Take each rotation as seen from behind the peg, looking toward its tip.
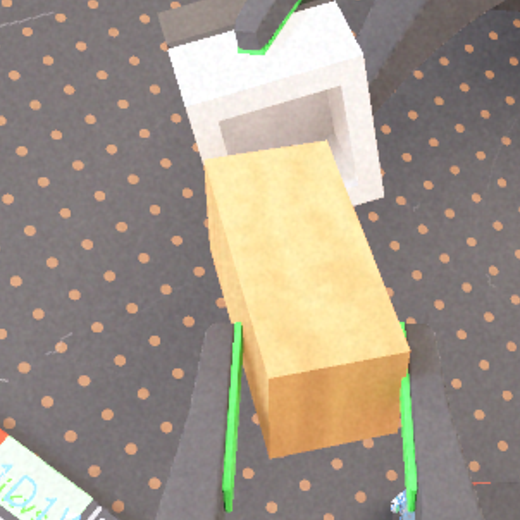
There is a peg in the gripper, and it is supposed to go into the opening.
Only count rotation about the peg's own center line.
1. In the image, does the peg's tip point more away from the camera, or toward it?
Away
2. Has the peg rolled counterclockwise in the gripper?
No
